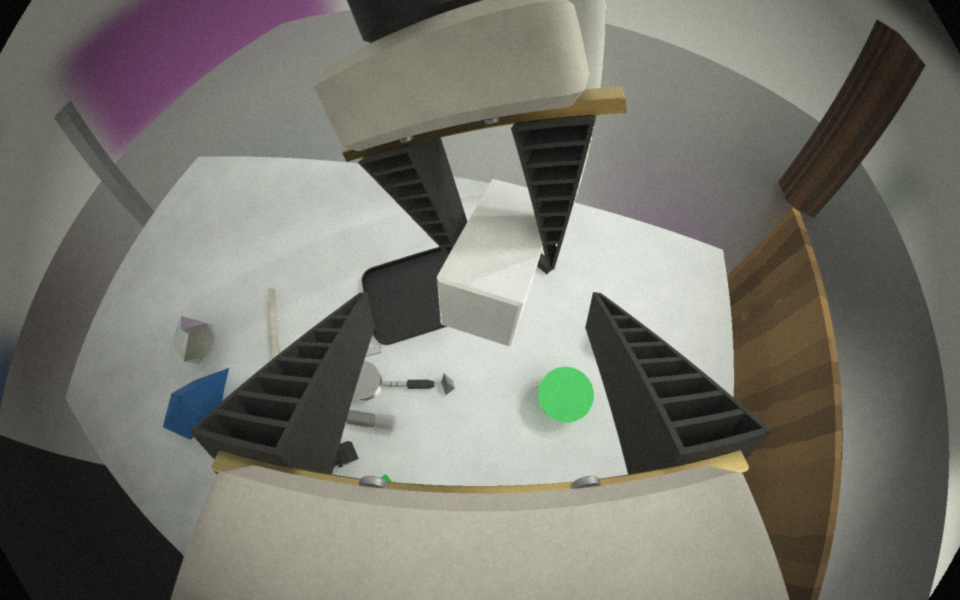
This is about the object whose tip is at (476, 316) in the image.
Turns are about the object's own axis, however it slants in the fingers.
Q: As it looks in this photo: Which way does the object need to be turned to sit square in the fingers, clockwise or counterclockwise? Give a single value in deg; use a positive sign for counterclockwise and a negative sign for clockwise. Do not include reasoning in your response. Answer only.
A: +22
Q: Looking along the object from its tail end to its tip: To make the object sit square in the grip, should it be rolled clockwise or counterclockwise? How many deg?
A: Clockwise, 22°
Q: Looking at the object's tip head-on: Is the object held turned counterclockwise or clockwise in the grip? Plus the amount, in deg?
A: Clockwise, 22°
